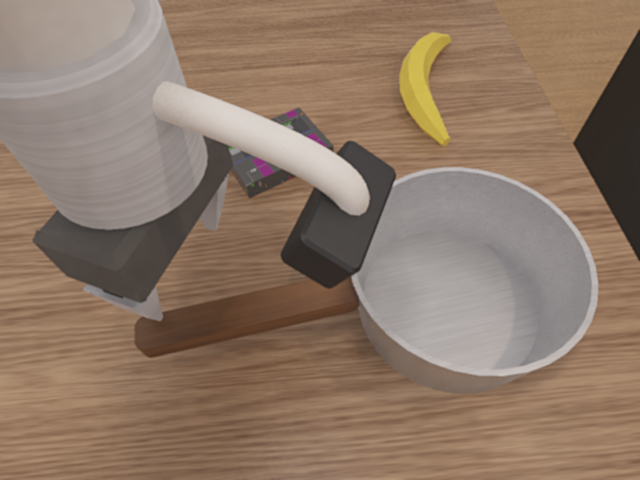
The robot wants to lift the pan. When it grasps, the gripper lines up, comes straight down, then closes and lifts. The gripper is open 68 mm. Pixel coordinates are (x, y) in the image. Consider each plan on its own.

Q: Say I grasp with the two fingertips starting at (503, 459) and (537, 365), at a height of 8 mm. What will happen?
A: A finger hits the pan on the way in.

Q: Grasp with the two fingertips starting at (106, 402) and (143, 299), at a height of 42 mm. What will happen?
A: The fingers miss it, and close on air.

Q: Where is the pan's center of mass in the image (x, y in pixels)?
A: (444, 289)
